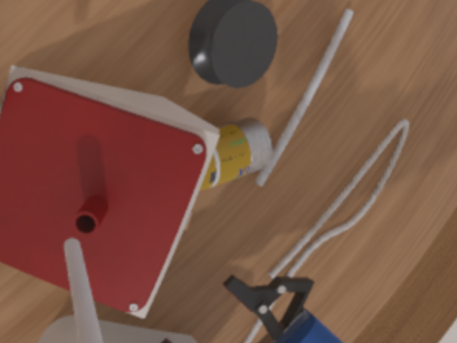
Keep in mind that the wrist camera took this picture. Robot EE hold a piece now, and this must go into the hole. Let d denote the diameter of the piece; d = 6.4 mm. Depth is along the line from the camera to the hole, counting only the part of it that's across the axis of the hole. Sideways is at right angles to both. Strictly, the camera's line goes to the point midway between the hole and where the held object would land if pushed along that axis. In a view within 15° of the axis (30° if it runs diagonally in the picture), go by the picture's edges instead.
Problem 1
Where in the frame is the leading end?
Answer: (71, 245)
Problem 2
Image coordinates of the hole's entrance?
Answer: (85, 224)
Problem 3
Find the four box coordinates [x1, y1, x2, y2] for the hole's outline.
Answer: [75, 215, 94, 233]
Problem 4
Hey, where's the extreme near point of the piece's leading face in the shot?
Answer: (75, 239)
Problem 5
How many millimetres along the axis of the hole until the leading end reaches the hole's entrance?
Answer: 23.1 mm
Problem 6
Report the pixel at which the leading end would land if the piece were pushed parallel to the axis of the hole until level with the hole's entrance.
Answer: (85, 225)
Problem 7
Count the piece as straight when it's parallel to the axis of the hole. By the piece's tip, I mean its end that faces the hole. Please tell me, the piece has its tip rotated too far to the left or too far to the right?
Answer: Too far to the left.
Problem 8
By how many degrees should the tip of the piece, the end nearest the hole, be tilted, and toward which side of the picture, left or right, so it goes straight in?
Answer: 16° to the right
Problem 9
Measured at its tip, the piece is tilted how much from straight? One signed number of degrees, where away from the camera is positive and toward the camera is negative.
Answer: +10°
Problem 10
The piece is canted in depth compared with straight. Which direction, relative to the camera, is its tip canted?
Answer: Away from the camera
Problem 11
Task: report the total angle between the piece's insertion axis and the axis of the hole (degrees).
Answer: 19
